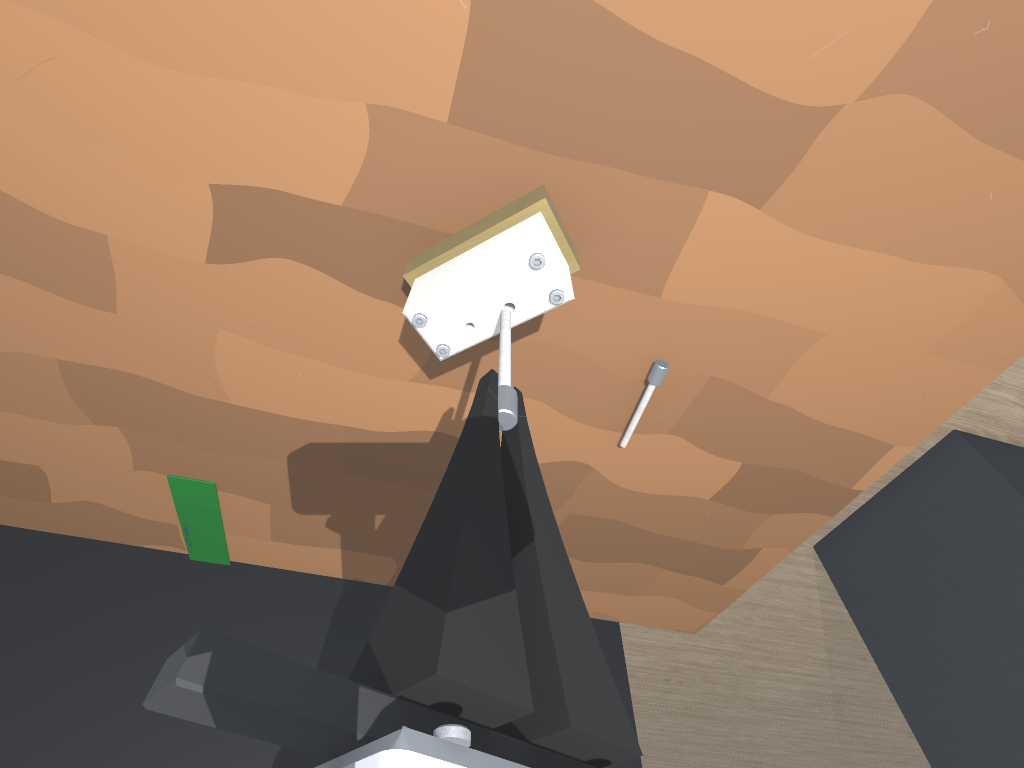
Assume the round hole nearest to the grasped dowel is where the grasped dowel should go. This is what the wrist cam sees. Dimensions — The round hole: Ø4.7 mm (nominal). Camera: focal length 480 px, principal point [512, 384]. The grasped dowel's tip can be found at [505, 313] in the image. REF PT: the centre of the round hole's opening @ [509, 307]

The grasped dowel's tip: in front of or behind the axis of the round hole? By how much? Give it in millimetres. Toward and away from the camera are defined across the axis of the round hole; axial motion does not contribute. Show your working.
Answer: Tip at [505, 313], round hole at [509, 307]
Gap along the axis ≈ 2.4 mm
Pushed straight in, it lands at [506, 310]
Its miss has a component of 2.9 px away from the viewer
Scale that way ≈ 2.16 px/mm
Offset = 2.9 / 2.16 = 1.3 mm
Final answer: behind, 1.3 mm
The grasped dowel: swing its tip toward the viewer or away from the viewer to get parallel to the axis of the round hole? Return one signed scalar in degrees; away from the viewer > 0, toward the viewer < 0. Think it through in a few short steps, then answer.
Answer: If it were straight, the grasped dowel would be seen about 30° from end-on
It's seen about 28° from end-on
Its back end leans 30 - 28 = 2° toward the viewer, so its tip points away from the viewer
Final answer: -2
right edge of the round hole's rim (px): [515, 307]
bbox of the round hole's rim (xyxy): [503, 302, 515, 312]
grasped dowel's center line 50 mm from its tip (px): [504, 387]
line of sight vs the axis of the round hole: 30 degrees
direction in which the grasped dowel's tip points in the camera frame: [0.00, -0.60, 0.80]
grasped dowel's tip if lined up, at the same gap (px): [509, 310]
